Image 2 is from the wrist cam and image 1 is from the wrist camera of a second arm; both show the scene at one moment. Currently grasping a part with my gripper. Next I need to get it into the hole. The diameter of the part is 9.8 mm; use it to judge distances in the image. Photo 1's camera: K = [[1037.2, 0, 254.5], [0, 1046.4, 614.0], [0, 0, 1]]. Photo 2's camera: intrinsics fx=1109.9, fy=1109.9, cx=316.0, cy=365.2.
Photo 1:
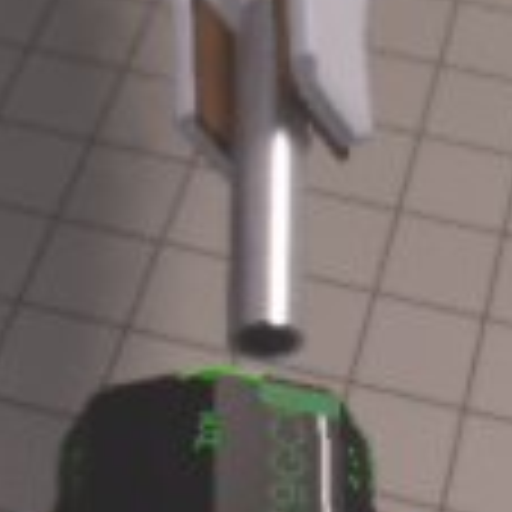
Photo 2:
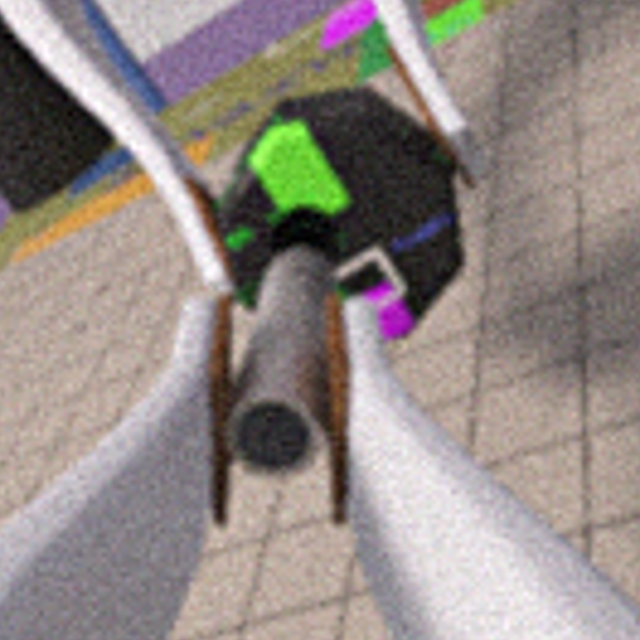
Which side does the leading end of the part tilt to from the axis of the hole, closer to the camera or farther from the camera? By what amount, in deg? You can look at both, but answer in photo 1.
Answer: 1.4 degrees farther
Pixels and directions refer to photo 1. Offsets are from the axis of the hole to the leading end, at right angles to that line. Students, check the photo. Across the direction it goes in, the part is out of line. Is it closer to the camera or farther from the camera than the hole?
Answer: Farther
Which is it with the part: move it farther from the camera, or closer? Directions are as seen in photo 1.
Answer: Move it closer to the camera, 2.3 mm.
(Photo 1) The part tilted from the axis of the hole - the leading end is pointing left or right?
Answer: Left
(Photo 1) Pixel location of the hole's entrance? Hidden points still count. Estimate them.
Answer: [252, 423]
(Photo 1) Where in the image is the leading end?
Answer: [265, 341]
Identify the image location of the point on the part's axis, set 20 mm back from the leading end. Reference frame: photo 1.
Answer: [268, 197]
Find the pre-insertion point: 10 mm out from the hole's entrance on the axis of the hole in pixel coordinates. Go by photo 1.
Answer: [251, 346]
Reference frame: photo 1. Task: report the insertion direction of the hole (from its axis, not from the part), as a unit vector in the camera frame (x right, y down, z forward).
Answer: [0.01, 0.96, -0.26]
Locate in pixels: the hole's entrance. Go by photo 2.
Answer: [305, 238]
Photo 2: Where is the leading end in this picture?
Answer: [301, 284]
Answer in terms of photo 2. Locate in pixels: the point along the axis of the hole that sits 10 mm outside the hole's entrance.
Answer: [304, 259]
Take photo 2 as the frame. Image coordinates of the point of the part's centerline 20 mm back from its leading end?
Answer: [291, 337]
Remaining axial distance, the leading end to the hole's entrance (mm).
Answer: 12.0 mm
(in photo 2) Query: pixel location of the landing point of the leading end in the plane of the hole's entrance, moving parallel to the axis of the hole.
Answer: [303, 257]
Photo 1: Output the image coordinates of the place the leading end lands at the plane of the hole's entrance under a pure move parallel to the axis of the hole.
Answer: [266, 431]
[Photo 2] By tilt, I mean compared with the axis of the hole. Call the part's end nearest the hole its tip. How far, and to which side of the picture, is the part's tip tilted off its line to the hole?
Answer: 2.3° to the right
